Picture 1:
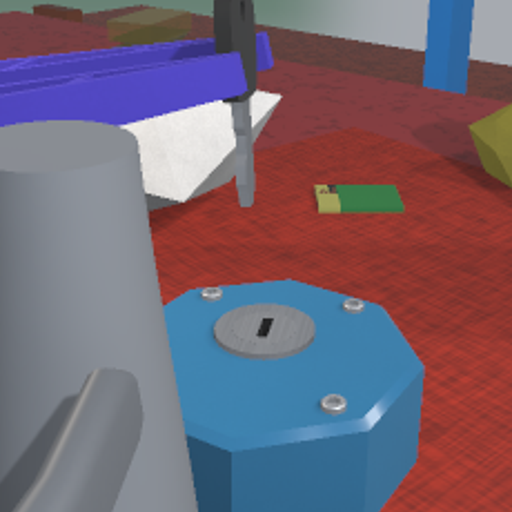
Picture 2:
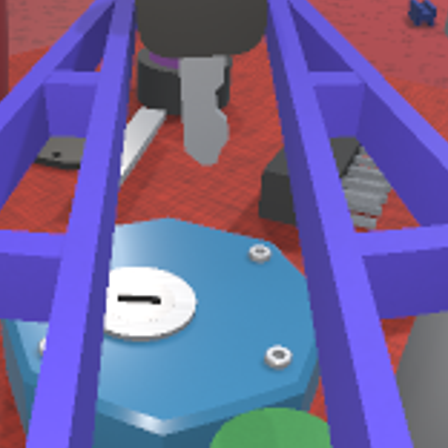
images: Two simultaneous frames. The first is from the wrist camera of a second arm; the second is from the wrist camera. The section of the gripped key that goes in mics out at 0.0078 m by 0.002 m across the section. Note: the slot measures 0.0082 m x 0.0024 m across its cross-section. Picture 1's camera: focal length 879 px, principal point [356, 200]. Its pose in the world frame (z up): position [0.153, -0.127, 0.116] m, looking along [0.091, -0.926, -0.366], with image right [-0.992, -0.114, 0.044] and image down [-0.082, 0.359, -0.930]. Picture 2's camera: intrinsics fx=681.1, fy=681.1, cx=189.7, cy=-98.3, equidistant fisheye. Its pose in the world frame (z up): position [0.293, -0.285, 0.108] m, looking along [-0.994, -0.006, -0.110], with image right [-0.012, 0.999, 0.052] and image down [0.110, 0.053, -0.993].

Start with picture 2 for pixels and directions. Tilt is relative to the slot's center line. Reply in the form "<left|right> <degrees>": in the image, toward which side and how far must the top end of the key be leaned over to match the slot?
right 6

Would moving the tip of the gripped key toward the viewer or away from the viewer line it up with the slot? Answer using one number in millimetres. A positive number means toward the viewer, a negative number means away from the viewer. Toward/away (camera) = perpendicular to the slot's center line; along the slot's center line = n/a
-1

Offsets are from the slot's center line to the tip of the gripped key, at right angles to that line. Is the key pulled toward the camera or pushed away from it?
pulled

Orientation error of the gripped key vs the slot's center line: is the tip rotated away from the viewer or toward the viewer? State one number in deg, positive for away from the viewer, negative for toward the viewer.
+5

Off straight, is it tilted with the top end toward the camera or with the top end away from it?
Top toward
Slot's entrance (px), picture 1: [265, 327]
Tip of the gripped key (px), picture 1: [246, 205]
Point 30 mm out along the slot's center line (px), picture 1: [265, 199]
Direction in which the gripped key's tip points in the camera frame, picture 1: [0.03, 0.96, 0.26]
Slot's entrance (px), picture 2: [139, 299]
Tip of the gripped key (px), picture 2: [208, 161]
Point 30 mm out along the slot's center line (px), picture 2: [142, 168]
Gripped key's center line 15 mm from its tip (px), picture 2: [205, 83]
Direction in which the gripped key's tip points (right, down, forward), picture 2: [0.05, 0.98, 0.19]
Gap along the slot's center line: 33 mm
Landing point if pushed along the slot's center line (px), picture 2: [197, 307]
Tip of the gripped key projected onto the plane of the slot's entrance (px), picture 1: [247, 354]

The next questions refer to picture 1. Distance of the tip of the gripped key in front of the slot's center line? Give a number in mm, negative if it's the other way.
+11

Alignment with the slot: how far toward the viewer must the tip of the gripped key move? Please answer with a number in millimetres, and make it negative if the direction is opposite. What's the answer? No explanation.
-11

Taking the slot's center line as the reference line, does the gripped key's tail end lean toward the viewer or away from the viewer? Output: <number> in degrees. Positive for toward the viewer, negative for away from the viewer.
-7
